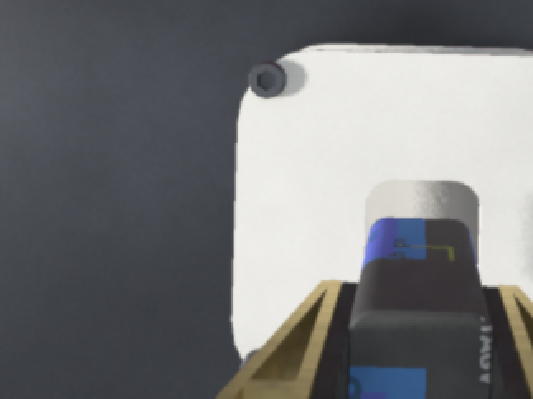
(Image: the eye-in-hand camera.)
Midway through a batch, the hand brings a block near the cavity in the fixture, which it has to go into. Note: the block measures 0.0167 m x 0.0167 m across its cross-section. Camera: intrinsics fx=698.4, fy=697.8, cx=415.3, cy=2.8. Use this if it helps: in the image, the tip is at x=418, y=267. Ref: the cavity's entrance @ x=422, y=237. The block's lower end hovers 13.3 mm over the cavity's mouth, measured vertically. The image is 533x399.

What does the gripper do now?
It's lined up and straight, so guide it straight in.
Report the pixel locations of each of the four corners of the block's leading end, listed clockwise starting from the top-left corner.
x=372, y=218, x=468, y=221, x=465, y=317, x=369, y=314
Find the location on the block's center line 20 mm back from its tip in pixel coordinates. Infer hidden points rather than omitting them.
x=419, y=323
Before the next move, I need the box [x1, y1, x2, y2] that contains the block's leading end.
[369, 218, 468, 317]
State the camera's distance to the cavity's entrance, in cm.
13.5 cm
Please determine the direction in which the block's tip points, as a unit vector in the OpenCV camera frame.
[0.00, 0.00, 1.00]
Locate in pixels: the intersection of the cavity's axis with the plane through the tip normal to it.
x=422, y=264
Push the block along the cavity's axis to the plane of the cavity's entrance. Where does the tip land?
x=418, y=240
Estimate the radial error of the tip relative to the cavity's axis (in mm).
1
